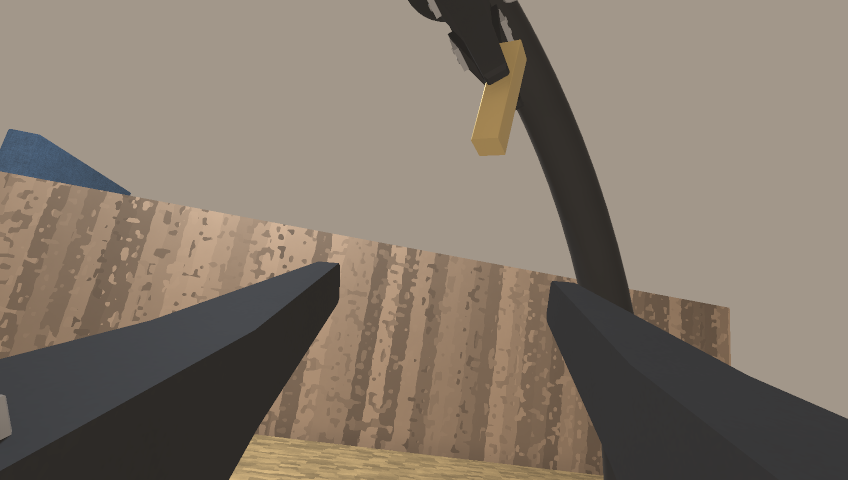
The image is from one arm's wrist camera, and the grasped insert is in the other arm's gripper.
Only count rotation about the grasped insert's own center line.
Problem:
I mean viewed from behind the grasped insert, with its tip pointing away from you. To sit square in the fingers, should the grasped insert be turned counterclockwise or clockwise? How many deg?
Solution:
clockwise, 6.1 degrees
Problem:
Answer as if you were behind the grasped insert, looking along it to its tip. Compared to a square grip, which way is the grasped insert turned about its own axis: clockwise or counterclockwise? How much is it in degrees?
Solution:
counterclockwise, 6.1 degrees
